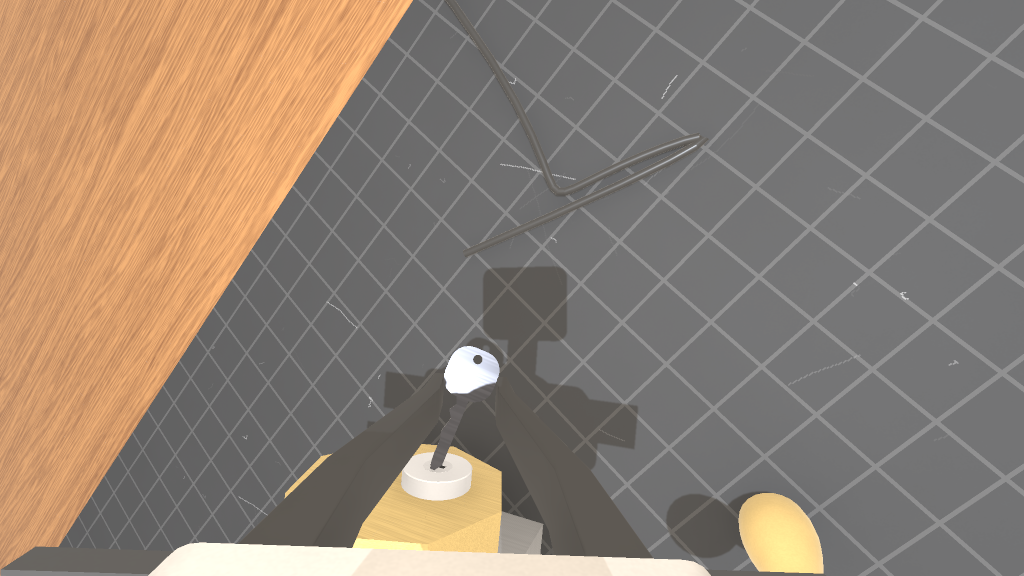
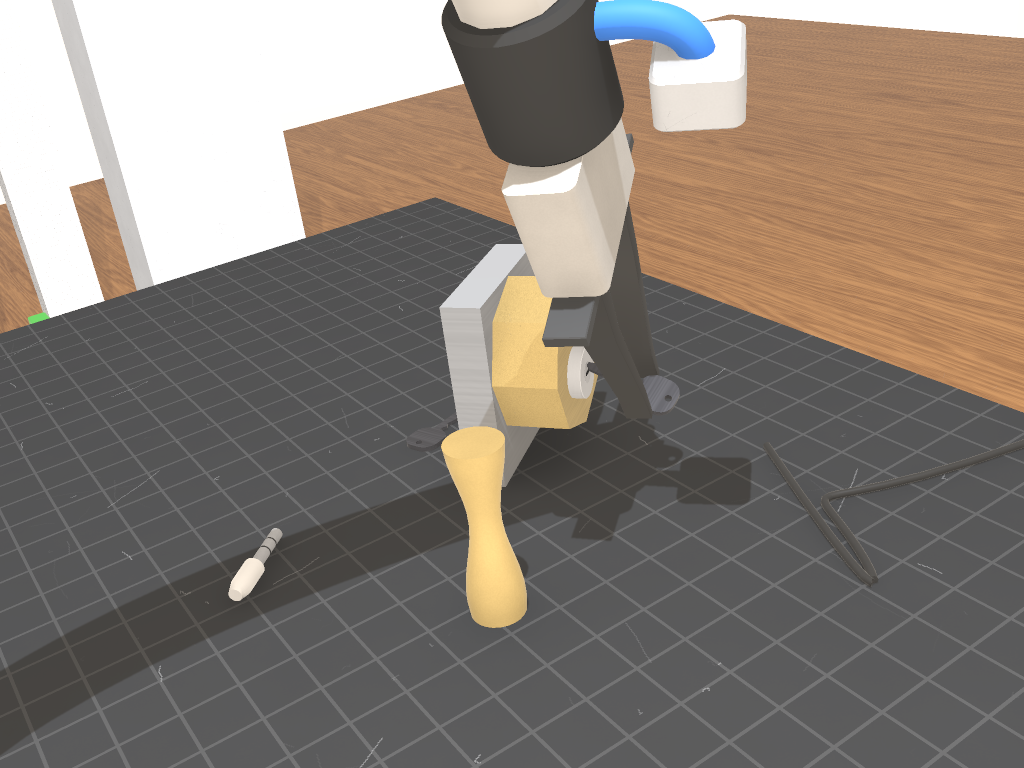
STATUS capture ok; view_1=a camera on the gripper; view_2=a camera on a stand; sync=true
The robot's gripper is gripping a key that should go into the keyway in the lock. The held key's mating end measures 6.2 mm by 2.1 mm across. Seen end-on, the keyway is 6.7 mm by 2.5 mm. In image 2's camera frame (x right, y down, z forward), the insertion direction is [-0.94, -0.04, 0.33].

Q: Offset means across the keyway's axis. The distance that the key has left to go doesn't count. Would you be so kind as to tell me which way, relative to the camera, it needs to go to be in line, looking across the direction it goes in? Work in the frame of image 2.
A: Away from the camera

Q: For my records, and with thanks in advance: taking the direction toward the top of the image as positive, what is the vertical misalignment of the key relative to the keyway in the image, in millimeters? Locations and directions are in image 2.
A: +4.3 mm

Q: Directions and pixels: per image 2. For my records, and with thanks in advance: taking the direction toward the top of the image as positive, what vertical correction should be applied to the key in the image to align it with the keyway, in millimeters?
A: -4.3 mm

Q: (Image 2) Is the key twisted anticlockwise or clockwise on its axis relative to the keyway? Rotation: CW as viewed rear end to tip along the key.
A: Anticlockwise

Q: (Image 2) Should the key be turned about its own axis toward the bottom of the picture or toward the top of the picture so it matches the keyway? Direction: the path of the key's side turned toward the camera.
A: Up

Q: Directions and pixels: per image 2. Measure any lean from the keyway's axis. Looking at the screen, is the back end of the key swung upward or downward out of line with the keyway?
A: downward

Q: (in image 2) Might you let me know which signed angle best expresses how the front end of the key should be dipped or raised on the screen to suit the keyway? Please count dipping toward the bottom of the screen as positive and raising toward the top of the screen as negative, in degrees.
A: +21°

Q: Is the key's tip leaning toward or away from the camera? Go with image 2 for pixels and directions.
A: It's leaning away from the camera.

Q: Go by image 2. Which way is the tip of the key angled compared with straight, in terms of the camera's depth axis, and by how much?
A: Away from the camera, 2°
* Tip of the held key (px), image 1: [432, 468]
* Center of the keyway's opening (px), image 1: [437, 465]
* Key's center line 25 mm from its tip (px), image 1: [456, 410]
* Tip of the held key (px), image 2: [587, 364]
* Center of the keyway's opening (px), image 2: [587, 372]
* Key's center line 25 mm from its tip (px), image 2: [629, 382]
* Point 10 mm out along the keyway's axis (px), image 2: [605, 372]
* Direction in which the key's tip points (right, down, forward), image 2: [-0.86, -0.40, 0.33]
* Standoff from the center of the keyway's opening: 0.6 mm
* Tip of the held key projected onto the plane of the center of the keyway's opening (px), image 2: [586, 364]
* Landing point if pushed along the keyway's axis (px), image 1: [432, 470]

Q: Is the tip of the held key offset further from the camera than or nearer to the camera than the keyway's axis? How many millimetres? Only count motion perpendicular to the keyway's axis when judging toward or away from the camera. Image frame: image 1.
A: 4.4 mm nearer

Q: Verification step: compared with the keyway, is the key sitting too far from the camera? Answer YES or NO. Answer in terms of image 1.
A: NO
